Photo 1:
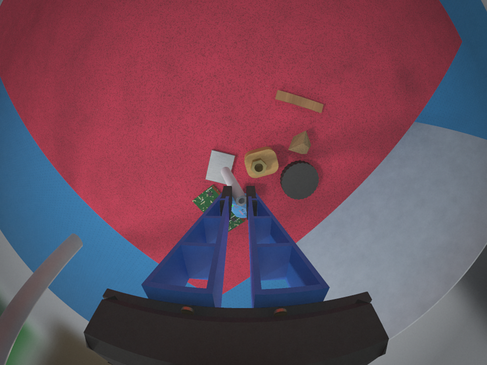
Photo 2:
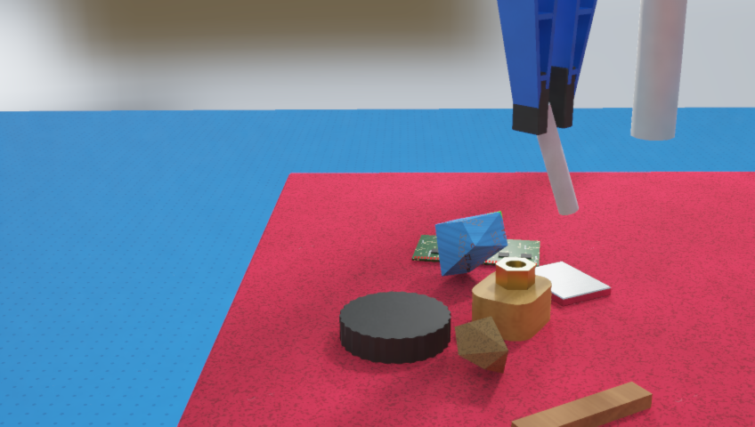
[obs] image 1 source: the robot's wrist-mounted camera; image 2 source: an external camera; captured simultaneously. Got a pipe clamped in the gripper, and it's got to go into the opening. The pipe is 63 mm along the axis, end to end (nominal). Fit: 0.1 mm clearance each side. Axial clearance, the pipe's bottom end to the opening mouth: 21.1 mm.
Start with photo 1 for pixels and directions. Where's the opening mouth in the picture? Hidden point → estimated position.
[258, 167]

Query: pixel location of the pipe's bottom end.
[225, 171]

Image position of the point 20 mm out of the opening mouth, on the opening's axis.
[260, 172]

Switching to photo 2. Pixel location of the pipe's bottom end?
[568, 210]

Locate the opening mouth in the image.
[515, 264]

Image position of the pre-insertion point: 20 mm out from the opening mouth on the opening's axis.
[517, 228]

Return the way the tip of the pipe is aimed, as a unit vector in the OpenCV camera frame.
[0.33, 0.86, 0.39]

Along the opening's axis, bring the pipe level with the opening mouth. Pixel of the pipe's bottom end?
[566, 246]

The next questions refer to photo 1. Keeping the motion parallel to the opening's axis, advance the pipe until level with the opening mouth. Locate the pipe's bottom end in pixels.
[226, 166]

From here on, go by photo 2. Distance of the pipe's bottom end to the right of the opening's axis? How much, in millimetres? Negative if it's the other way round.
26

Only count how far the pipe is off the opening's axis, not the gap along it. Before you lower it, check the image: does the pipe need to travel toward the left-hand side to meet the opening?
Yes

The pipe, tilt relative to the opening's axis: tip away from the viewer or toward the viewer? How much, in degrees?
Away, 9°

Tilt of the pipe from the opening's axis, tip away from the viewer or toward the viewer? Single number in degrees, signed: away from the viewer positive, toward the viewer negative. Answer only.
9

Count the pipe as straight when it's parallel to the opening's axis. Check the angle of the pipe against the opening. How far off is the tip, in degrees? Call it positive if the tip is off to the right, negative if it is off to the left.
+17°

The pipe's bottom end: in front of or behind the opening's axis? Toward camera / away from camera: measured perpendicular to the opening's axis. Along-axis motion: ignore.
Behind

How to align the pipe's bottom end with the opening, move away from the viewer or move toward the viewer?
Toward

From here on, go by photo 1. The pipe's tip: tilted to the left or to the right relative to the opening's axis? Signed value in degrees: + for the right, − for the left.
-18

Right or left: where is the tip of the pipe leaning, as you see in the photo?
left
